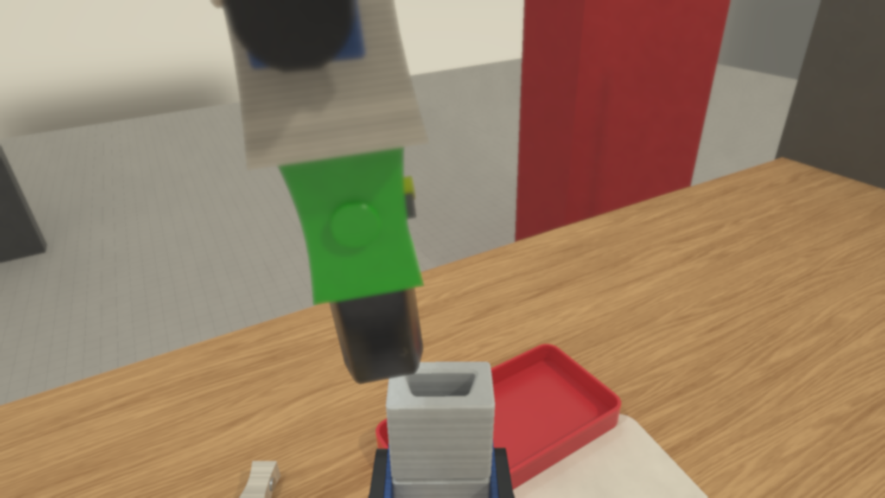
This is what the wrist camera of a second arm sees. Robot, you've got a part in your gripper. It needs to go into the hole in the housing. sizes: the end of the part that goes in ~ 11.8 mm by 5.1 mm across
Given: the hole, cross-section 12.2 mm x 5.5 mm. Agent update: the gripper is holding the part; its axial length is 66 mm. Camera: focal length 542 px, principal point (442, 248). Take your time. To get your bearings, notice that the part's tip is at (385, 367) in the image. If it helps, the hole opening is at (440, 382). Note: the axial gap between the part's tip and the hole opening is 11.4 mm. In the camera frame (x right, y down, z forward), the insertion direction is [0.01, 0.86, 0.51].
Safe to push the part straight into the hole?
Not yet. Swing the part's back end 5 degrees right, pivoting on its leading end. Turn it 9 degrees clockwise, as seen from its back end. Shift the part 8.4 mm right and 8.1 mm away from the camera. Then slide it straight in.
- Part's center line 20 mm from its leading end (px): (362, 249)
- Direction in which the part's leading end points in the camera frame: [0.09, 0.85, 0.52]
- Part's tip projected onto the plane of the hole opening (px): (390, 422)
